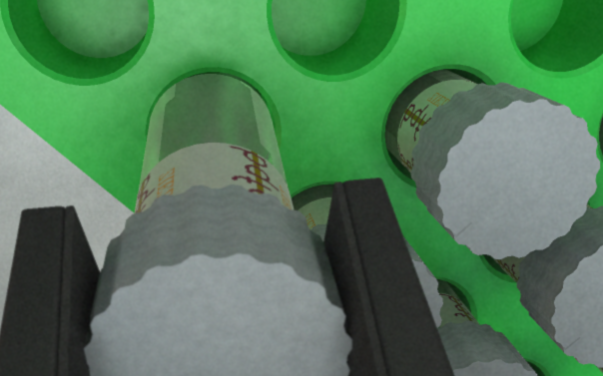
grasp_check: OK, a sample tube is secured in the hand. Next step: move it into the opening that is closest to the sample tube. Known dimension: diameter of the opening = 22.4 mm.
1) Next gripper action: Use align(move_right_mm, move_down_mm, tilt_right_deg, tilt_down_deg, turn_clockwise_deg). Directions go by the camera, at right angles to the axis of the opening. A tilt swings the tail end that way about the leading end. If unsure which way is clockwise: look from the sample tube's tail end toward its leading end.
align(0.8, 3.9, 2, -8, 0)

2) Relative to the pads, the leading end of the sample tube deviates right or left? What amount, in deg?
Right, 2.0 deg
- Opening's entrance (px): (214, 135)
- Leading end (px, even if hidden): (211, 131)
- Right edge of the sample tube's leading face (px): (266, 129)
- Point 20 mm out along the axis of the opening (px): (220, 170)
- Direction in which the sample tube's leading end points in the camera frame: [-0.10, -0.52, 0.85]
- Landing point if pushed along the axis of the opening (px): (208, 114)
